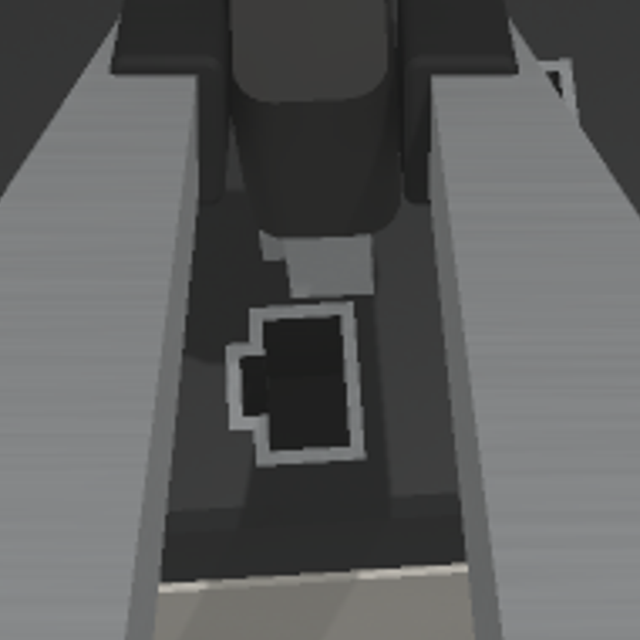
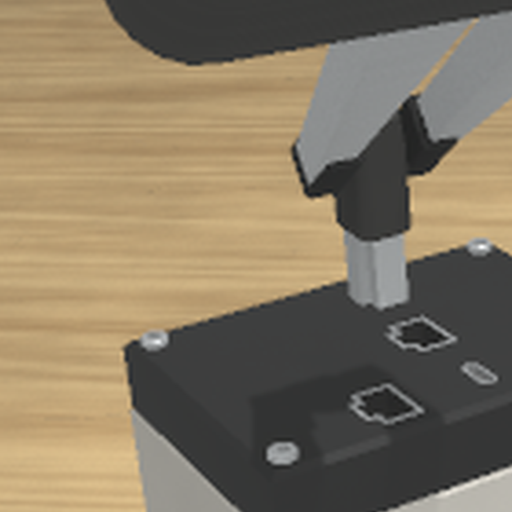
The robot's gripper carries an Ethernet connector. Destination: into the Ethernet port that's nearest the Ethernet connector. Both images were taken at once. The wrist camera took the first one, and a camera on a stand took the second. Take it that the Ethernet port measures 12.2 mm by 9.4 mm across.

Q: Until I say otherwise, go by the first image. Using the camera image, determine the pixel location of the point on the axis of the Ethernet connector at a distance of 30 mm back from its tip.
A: [313, 66]

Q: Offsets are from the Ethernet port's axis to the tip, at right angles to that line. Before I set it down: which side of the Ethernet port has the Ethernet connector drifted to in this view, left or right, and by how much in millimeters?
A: Right, 3 millimeters

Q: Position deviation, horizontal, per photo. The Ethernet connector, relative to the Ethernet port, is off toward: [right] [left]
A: Right

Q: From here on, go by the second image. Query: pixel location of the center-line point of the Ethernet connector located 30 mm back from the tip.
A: [367, 153]

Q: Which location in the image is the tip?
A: [379, 294]

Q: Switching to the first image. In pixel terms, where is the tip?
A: [330, 229]

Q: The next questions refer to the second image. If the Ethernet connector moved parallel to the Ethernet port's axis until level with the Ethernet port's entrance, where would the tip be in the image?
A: [386, 390]

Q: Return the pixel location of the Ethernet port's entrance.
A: [387, 403]

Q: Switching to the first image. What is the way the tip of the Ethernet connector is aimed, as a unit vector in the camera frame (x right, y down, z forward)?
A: [0.05, 0.50, 0.86]

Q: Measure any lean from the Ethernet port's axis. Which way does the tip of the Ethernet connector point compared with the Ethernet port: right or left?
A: Right

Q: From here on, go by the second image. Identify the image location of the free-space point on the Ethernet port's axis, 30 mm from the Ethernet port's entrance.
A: [378, 268]

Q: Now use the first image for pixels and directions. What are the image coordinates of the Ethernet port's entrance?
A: [305, 382]

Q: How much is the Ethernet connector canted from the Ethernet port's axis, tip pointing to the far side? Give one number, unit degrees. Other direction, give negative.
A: 1

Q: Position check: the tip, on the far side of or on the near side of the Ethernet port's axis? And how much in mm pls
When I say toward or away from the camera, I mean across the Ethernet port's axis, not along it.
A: far side, 5 mm

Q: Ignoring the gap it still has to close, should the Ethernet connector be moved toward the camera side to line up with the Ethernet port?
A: Yes

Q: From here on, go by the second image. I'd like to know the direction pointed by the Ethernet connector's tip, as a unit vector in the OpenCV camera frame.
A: [0.05, 0.81, 0.58]

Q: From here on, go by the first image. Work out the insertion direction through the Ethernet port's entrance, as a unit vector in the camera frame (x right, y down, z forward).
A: [0.01, 0.52, 0.85]

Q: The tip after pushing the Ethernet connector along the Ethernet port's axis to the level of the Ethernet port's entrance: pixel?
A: [332, 328]

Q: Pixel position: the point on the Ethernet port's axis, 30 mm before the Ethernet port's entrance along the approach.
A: [299, 246]

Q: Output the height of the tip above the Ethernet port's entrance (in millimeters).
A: 22 mm

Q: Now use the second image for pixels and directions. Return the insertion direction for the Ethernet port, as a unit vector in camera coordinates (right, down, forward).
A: [0.03, 0.84, 0.55]
